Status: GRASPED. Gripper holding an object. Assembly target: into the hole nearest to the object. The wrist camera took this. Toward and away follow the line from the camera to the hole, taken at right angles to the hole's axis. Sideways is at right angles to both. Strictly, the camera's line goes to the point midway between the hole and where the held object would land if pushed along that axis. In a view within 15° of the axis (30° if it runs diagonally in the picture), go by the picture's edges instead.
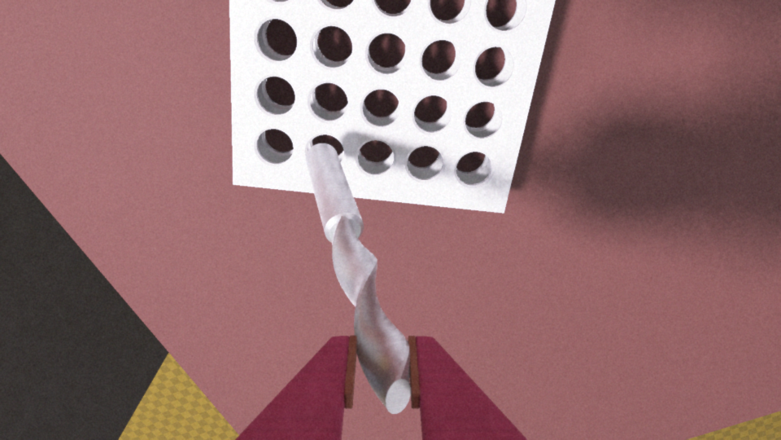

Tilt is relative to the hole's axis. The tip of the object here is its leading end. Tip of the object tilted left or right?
Left

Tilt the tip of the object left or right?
Right

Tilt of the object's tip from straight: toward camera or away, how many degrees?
Toward, 4°

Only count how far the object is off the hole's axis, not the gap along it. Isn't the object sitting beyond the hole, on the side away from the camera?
No
